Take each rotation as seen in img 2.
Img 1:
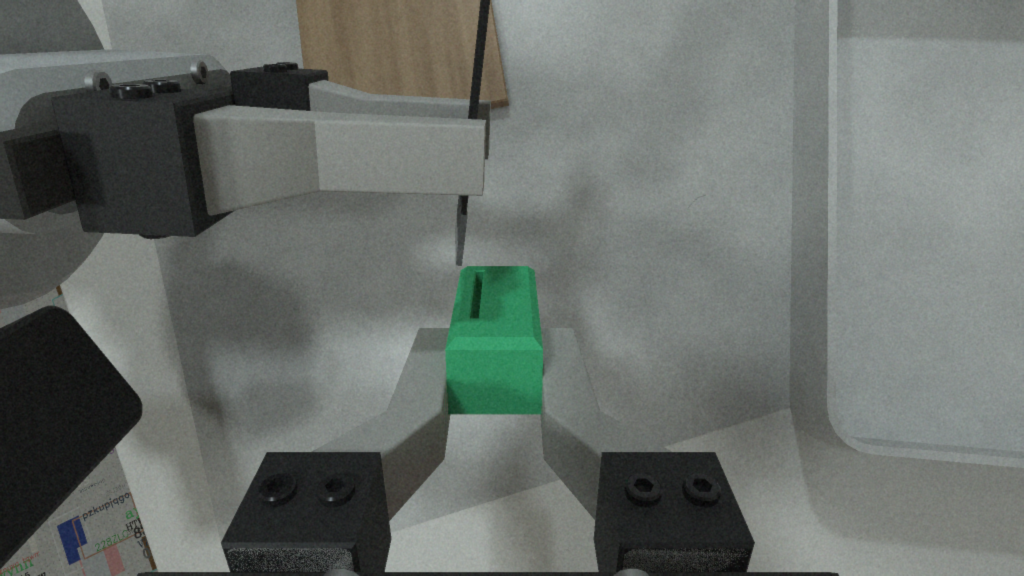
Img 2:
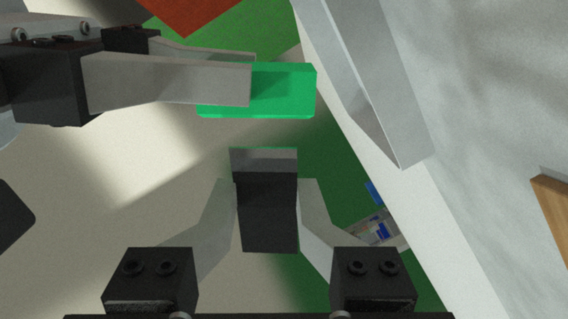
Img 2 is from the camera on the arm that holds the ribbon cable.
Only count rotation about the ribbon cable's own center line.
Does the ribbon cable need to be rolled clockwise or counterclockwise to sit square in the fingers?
counterclockwise
